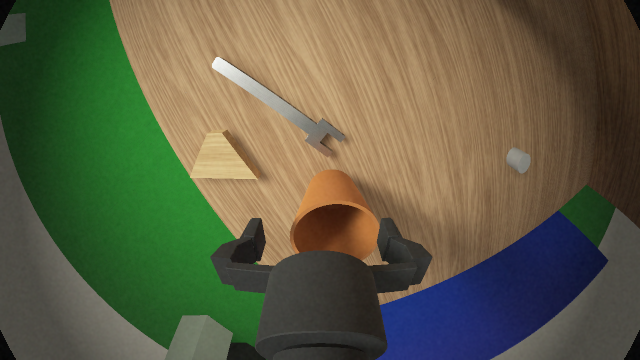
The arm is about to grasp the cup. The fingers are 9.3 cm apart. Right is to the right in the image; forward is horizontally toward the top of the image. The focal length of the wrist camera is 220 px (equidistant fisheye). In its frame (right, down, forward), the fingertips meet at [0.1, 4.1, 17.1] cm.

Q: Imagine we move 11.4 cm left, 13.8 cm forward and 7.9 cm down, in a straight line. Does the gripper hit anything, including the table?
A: No.
